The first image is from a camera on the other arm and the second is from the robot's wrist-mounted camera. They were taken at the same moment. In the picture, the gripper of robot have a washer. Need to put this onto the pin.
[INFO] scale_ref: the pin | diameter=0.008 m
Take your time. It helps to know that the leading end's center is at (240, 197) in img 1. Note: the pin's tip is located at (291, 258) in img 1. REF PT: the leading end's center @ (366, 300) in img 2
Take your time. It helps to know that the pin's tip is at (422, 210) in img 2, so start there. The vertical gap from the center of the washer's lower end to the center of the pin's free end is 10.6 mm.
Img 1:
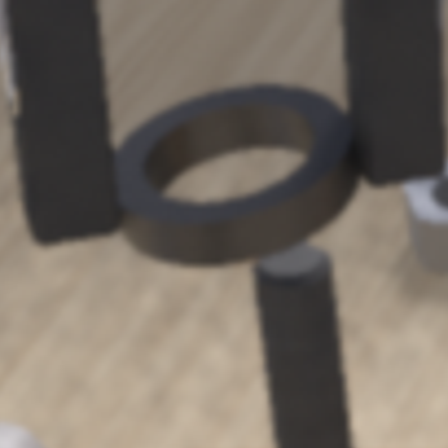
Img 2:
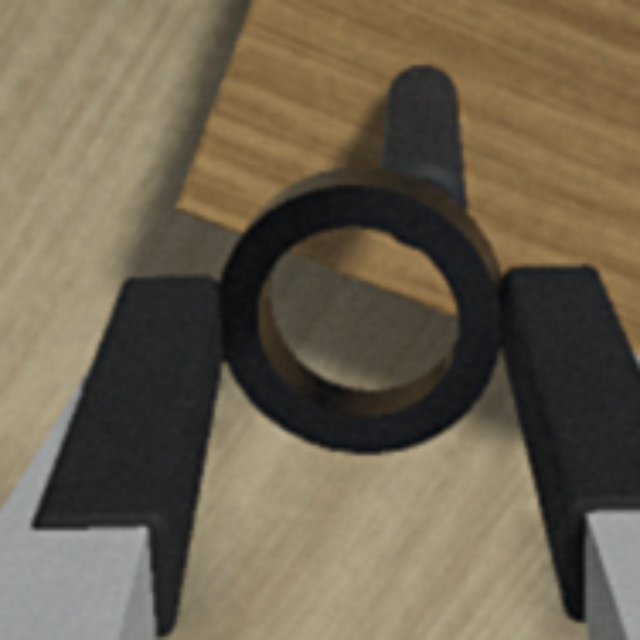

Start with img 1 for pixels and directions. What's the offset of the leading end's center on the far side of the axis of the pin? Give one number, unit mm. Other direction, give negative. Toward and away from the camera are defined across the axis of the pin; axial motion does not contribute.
-5.0
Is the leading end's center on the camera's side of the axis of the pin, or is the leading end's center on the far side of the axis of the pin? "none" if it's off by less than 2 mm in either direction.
camera's side
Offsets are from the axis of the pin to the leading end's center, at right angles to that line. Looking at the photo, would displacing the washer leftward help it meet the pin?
No
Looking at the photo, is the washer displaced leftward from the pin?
Yes
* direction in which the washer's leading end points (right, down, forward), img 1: [0.13, 0.84, 0.52]
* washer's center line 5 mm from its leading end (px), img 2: (358, 323)
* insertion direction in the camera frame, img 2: [0.00, -0.34, 0.94]
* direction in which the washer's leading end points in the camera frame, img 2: [0.11, -0.35, 0.93]
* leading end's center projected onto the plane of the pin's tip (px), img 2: (370, 258)
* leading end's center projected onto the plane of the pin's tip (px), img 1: (253, 291)
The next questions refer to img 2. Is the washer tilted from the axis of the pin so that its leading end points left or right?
right
